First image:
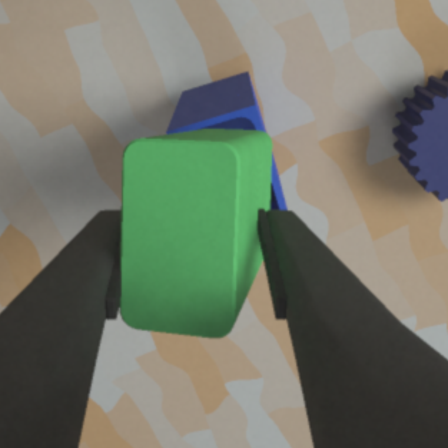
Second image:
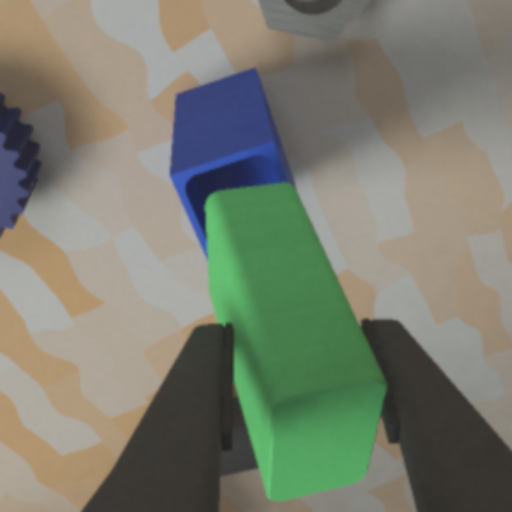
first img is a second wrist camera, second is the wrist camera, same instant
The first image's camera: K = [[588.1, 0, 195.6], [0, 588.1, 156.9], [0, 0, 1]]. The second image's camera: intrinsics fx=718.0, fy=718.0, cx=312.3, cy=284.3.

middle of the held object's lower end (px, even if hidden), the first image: (231, 193)
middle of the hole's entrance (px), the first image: (231, 183)
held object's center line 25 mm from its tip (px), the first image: (213, 208)
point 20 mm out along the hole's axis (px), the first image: (231, 209)
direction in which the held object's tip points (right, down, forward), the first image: [0.22, -0.08, 0.97]
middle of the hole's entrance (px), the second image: (248, 227)
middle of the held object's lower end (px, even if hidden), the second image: (250, 243)
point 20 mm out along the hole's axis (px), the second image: (254, 269)
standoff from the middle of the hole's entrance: 8.1 mm
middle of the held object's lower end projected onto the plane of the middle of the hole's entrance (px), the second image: (248, 227)
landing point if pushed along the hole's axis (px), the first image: (231, 183)
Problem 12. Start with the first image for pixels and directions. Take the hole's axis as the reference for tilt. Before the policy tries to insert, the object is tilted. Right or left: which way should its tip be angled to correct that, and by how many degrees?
Left, 9 degrees
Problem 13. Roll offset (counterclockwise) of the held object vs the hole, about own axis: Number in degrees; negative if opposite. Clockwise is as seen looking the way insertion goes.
-18
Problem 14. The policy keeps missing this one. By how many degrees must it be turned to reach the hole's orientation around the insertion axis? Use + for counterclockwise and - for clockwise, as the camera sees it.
18°
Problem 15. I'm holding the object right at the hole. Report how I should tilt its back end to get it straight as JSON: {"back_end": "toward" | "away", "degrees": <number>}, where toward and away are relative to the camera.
{"back_end": "away", "degrees": 13}
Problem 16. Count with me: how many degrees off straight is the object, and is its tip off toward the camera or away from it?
13 degrees, away from the camera.
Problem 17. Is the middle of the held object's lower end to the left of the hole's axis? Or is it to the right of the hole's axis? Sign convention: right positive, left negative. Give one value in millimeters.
0.0
